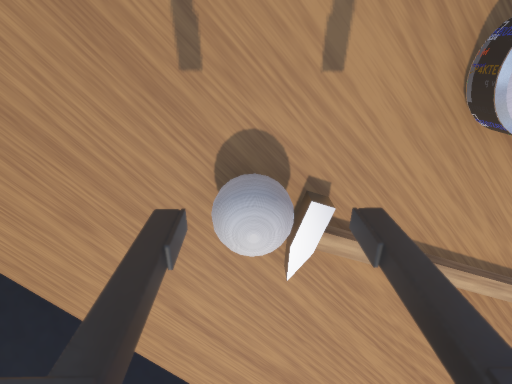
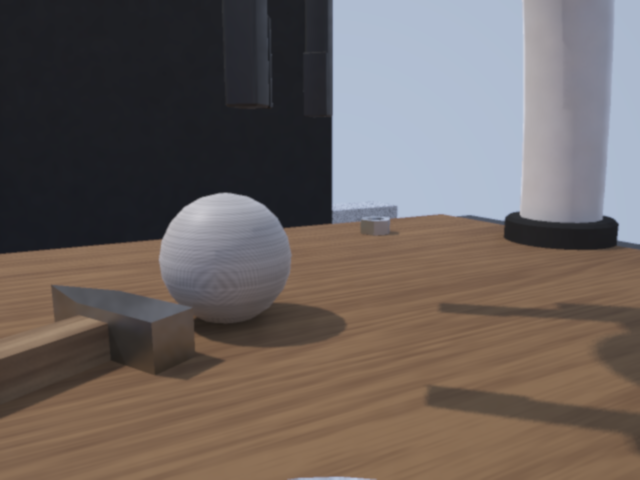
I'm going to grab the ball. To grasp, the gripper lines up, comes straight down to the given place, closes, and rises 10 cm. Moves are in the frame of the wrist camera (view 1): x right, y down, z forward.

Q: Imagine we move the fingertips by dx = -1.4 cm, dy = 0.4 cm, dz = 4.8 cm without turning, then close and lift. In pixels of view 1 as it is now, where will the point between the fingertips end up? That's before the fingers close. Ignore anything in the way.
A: (244, 217)

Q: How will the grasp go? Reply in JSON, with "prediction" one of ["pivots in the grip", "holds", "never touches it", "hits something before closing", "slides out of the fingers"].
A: {"prediction": "slides out of the fingers"}

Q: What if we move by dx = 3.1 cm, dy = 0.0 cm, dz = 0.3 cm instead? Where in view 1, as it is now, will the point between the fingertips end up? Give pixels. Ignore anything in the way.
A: (330, 217)

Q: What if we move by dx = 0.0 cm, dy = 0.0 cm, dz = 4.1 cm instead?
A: (266, 212)

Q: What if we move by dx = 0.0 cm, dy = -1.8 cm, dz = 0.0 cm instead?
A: (269, 181)

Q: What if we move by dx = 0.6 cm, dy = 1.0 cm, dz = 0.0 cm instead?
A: (282, 238)

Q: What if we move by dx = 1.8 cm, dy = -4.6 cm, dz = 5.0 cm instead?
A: (292, 143)

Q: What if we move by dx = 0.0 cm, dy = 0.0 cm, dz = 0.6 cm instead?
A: (268, 217)

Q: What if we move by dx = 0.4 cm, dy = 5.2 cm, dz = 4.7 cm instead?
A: (272, 289)

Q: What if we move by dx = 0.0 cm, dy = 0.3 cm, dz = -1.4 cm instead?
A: (271, 229)
